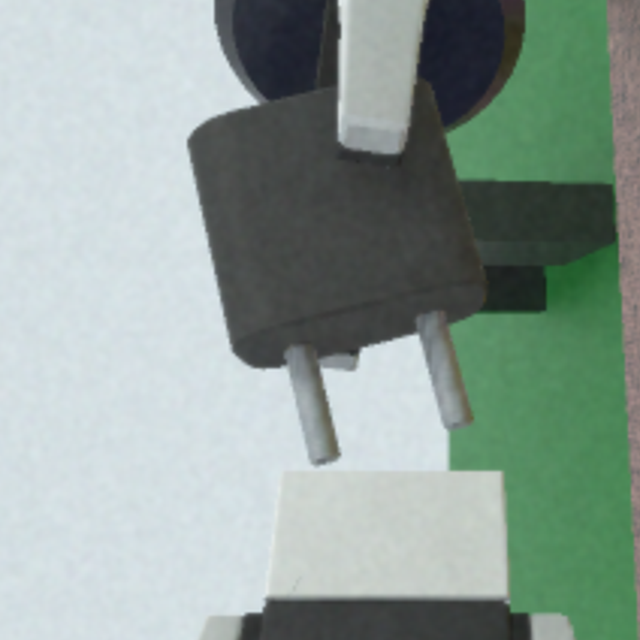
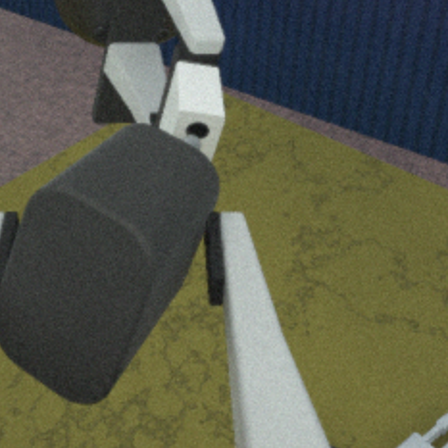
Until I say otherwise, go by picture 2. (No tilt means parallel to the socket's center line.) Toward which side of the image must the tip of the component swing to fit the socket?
Left

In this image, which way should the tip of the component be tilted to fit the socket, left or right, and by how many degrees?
Left, 23 degrees

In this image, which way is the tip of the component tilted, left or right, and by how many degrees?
Right, 23 degrees

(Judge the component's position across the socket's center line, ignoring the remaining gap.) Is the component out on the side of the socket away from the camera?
No

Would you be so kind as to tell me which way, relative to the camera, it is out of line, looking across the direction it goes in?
Toward the camera

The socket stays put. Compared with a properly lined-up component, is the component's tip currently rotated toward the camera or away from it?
The tip is rotated 23° away from the camera.

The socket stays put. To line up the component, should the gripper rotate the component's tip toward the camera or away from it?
Rotate the tip 23° toward the camera.

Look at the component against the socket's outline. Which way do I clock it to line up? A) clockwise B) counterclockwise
B

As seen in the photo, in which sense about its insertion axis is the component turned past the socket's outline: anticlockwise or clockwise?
clockwise

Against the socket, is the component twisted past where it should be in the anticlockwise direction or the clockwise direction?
clockwise

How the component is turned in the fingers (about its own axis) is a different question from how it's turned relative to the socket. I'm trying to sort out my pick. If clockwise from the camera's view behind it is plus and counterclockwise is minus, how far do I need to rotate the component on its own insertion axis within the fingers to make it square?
-20°

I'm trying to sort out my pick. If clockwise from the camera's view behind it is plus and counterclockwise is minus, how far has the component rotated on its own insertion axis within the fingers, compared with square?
20°

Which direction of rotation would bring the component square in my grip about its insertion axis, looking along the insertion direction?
Counterclockwise

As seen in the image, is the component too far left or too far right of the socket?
Too far left
